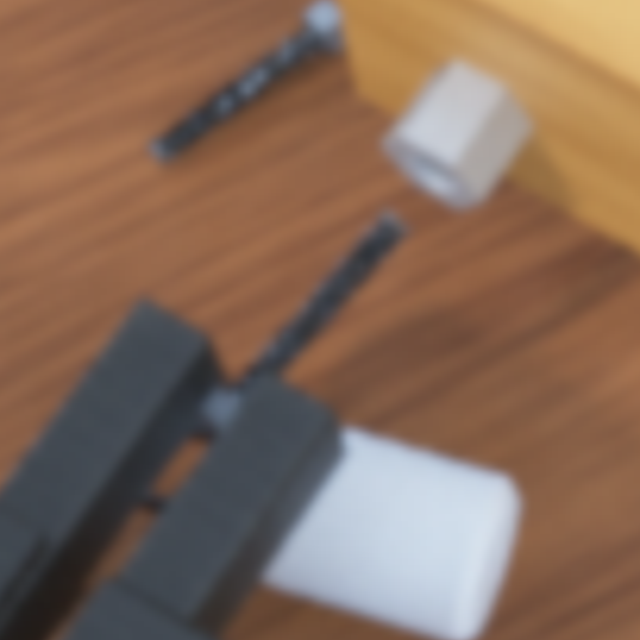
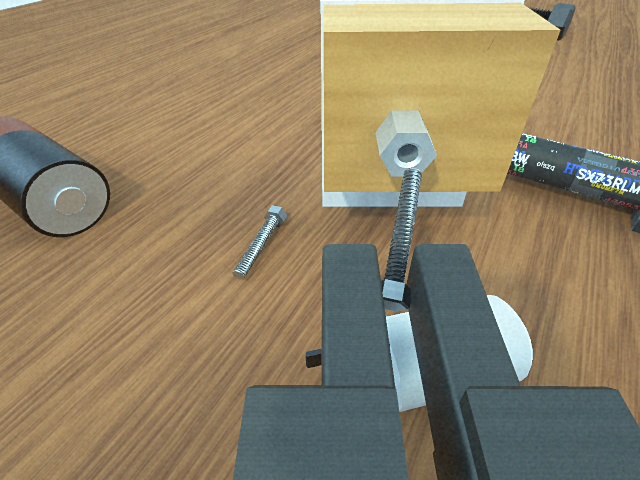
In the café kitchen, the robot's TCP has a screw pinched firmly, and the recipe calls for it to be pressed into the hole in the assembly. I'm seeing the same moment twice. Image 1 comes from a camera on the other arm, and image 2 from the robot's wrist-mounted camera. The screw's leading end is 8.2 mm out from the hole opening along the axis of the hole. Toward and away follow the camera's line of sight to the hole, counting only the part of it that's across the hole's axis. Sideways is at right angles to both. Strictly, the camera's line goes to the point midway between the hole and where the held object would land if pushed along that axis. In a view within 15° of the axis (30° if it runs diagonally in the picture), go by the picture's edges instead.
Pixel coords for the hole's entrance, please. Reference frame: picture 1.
(431, 173)

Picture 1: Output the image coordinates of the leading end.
(398, 221)

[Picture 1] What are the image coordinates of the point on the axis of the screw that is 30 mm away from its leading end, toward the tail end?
(254, 383)

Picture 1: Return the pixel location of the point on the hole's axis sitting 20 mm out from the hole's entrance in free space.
(349, 288)

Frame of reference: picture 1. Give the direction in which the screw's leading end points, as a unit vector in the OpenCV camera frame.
[0.67, -0.73, -0.15]

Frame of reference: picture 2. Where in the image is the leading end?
(413, 172)

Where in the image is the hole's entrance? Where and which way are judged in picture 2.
(408, 155)

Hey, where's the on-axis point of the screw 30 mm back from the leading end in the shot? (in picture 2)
(395, 275)

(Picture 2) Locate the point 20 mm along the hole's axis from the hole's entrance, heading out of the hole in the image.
(420, 198)

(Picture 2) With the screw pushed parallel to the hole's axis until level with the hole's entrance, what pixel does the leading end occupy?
(408, 156)

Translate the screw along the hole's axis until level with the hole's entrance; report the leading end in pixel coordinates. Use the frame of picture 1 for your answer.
(431, 174)

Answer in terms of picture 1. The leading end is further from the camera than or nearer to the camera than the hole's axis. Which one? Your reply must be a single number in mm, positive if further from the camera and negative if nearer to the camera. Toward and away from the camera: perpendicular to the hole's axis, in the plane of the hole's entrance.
+0.3

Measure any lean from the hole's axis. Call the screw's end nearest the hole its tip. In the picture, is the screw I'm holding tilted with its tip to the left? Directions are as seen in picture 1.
No

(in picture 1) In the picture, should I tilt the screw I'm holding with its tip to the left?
Yes

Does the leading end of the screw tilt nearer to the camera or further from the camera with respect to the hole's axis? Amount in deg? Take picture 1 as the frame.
Nearer, 25 degrees

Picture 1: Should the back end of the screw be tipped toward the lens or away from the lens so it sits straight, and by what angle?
Toward the lens, 25°
